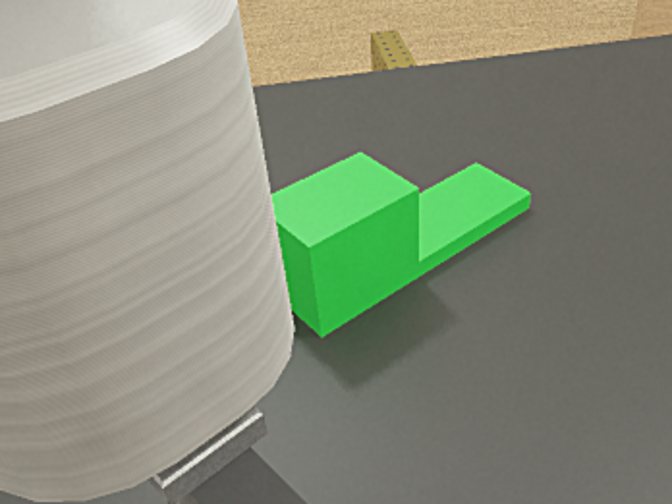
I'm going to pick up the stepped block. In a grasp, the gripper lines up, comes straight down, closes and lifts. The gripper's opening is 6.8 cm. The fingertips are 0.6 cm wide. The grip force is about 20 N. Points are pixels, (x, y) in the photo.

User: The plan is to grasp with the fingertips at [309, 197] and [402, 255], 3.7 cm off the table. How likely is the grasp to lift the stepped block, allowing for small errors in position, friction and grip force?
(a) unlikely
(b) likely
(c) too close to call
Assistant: b
